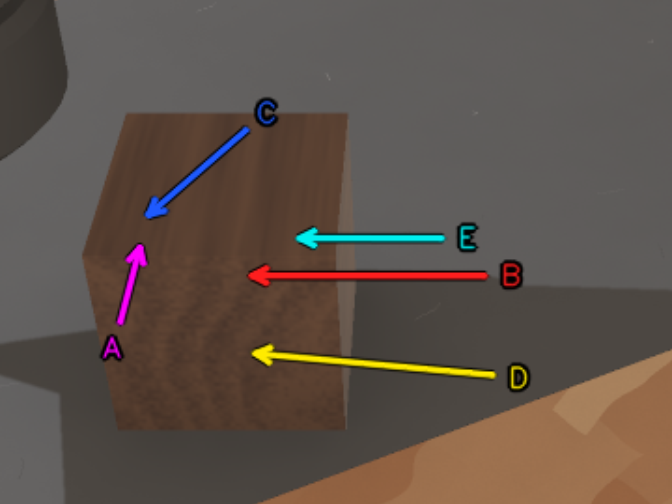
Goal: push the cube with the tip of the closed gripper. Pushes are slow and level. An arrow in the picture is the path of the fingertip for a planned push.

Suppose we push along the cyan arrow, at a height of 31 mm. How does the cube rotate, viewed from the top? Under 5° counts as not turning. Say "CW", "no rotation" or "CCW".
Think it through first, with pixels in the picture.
The push goes from (442, 238) to (299, 238).
In the picture, it goes mostly left.
The center of mass is at (234, 269).
The push's line passes above the center of mass.
Pushing left, above the center of mass, turns it counterclockwise.
Answer: CCW
